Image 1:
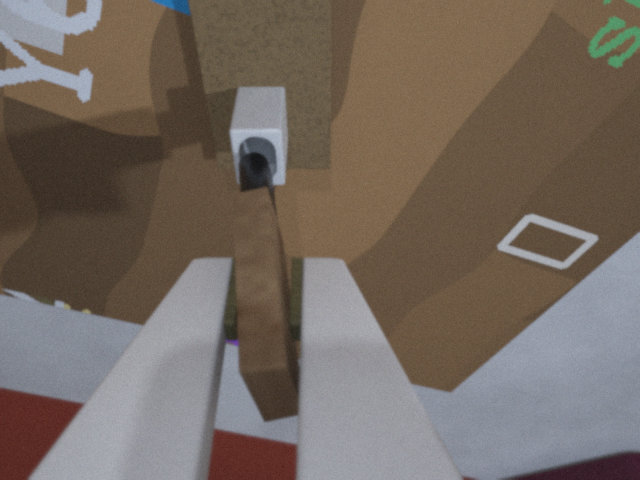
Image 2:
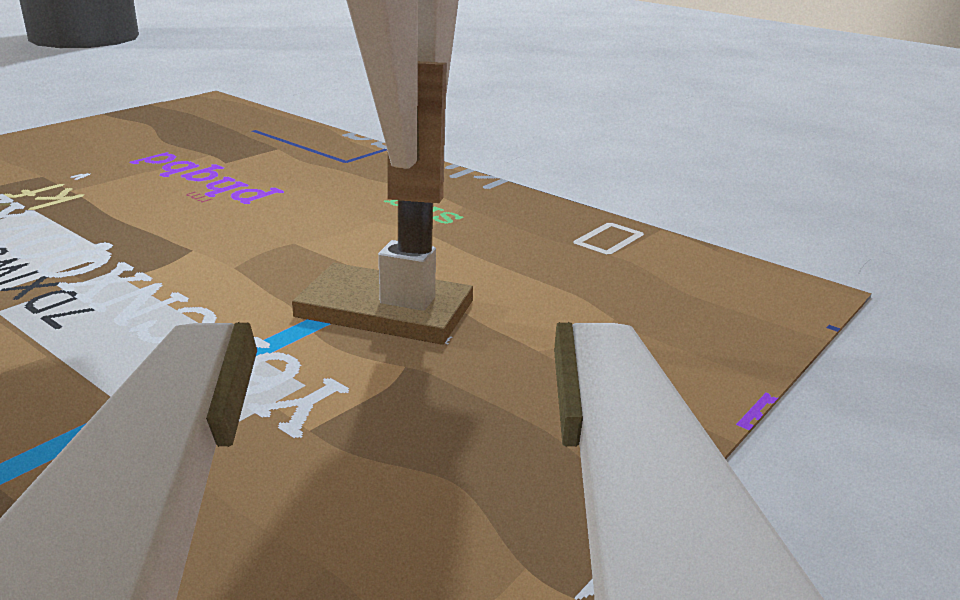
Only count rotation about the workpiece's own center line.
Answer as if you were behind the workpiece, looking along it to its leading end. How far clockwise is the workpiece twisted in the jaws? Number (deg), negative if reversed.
-9
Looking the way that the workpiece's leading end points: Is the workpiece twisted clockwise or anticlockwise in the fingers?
anticlockwise
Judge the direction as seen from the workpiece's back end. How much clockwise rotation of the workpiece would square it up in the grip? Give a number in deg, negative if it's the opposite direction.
9
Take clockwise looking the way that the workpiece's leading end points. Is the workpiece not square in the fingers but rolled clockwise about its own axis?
no
